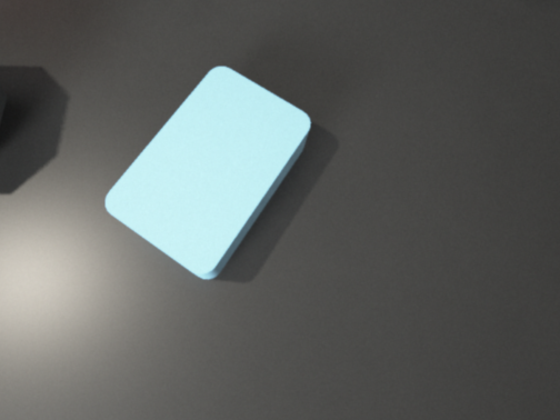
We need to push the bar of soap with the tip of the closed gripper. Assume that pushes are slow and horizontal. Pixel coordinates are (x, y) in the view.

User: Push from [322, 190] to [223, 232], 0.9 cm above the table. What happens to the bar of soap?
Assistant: It slides, and turns clockwise by about 15° (seen from above).
